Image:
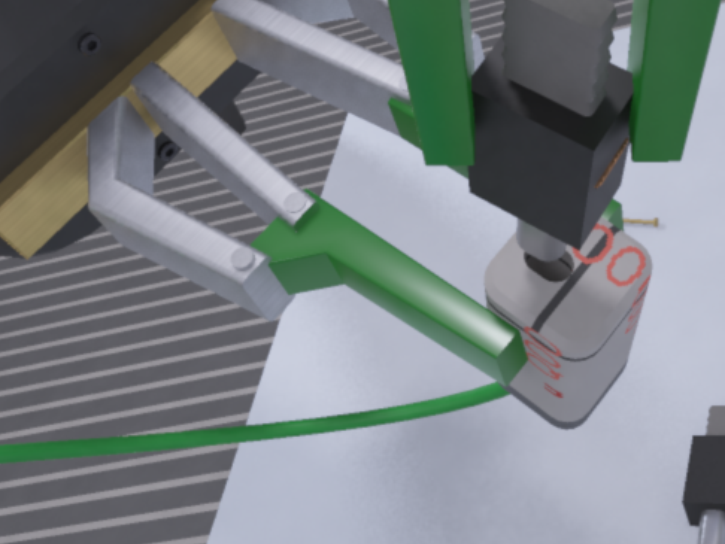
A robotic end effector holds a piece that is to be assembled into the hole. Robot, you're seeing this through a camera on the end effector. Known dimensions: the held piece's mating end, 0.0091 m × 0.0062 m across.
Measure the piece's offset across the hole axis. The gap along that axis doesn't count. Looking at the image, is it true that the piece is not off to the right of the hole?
Yes

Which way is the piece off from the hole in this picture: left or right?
left

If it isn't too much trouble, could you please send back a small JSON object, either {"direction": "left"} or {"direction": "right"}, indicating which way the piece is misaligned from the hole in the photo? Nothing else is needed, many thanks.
{"direction": "left"}

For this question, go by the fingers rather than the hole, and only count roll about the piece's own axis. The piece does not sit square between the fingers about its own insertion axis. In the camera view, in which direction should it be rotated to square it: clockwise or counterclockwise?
Counterclockwise

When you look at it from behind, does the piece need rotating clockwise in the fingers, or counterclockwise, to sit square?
counterclockwise

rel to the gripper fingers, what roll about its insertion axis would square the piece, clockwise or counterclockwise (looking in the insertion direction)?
counterclockwise

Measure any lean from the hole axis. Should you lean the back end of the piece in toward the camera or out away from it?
toward

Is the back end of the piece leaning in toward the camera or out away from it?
away

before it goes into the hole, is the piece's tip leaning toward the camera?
yes

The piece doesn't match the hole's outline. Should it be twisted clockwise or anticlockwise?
clockwise

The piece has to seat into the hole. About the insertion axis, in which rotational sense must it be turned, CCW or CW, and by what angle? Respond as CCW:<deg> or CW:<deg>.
CW:7
